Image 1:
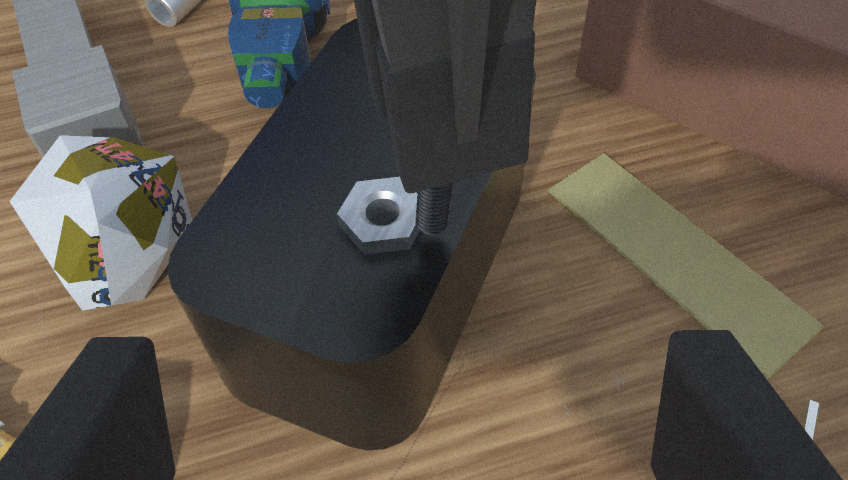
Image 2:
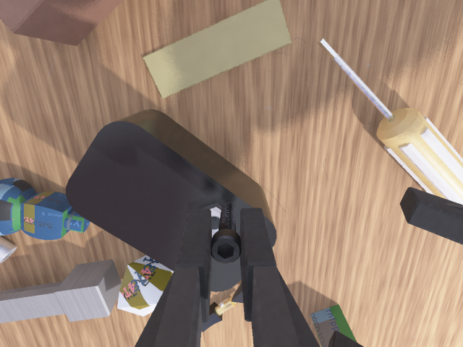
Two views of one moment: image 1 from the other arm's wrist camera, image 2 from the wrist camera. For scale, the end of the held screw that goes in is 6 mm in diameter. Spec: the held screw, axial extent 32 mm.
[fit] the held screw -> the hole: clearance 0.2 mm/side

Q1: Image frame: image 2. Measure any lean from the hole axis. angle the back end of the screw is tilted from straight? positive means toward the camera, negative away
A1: +5.3°
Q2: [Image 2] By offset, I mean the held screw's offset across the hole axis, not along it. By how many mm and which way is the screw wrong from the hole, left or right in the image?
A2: 5.8 mm right
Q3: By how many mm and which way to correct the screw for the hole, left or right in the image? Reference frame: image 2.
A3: 5.8 mm left
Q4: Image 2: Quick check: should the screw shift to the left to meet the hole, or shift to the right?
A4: It should shift to the left.
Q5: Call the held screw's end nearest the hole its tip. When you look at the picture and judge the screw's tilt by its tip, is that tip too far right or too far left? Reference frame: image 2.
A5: The tip is too far right.
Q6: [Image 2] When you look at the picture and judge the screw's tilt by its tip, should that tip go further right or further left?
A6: The tip should go further left.
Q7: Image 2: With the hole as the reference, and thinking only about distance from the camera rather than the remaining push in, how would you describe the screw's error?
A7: Closer to the camera than the target
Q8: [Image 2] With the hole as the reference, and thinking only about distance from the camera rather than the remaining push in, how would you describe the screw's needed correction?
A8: Further from the camera
